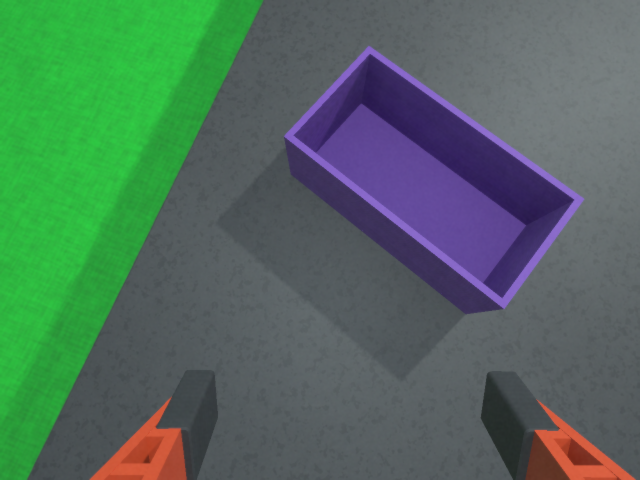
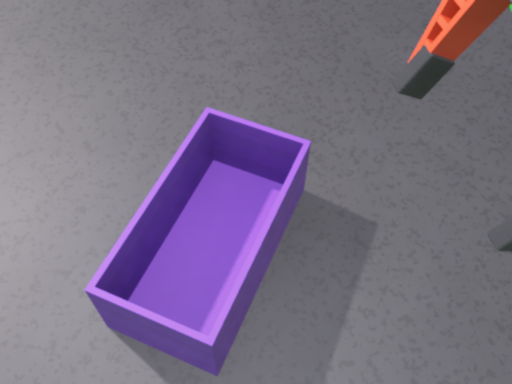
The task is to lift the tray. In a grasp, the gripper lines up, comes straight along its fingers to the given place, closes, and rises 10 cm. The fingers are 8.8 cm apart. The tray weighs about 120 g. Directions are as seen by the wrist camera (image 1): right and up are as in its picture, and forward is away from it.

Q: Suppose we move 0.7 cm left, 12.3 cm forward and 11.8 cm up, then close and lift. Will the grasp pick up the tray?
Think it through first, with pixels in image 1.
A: Open fingertips: (254, 134) and (393, 134)
Their height above the table: 4.1 cm
Way in: clear.
The fingers overlap it by 2.4 cm from their tips.
Width at the pads: 1.9 cm
Once gripped, the pads press on it about 20° from head-on.
Weight: about 120 g
Center of mass: (416, 188)
The pads can hold that.
Answer: Yes
